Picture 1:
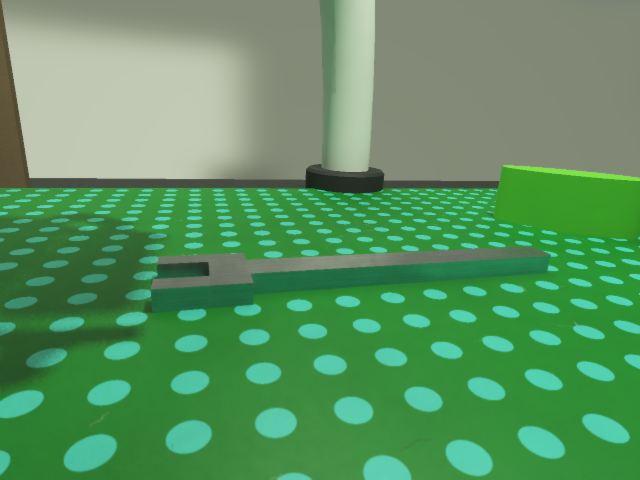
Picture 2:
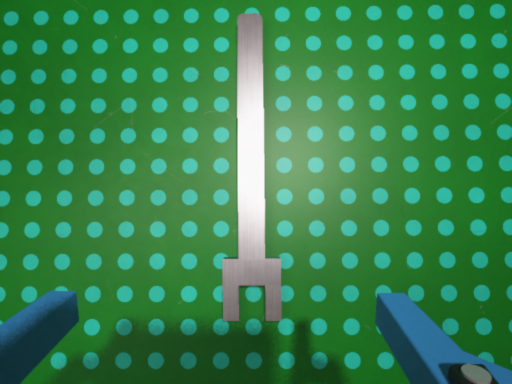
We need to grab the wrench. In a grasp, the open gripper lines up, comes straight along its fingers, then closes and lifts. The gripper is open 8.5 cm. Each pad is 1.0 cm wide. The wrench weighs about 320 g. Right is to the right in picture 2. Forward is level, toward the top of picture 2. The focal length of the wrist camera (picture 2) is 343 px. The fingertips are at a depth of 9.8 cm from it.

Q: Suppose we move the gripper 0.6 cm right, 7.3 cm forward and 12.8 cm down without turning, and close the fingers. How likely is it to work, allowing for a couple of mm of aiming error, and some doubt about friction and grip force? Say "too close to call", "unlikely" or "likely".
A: likely

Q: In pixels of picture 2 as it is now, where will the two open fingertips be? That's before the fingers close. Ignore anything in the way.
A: [191, 146] and [317, 146]
